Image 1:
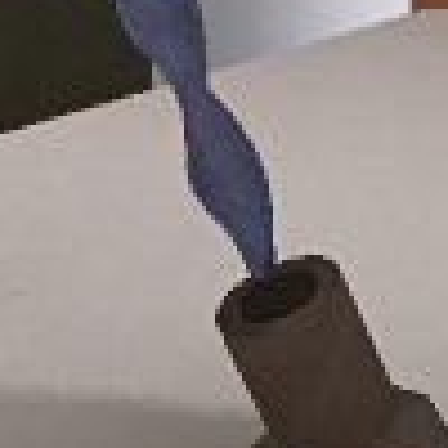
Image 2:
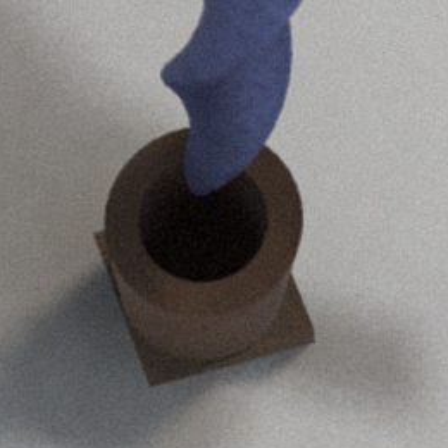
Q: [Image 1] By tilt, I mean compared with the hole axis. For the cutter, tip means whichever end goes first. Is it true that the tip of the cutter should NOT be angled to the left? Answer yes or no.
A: yes
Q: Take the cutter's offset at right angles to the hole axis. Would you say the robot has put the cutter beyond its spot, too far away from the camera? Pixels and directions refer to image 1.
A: Yes
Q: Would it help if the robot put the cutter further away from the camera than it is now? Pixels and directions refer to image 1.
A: No
